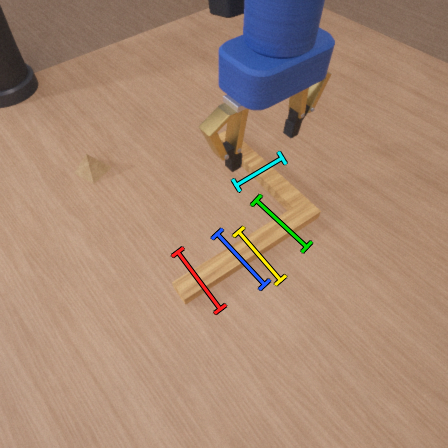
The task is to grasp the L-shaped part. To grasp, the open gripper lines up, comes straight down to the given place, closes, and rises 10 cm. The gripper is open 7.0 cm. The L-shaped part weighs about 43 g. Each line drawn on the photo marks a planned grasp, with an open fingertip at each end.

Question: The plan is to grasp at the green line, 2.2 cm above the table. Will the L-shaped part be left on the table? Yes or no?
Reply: Yes
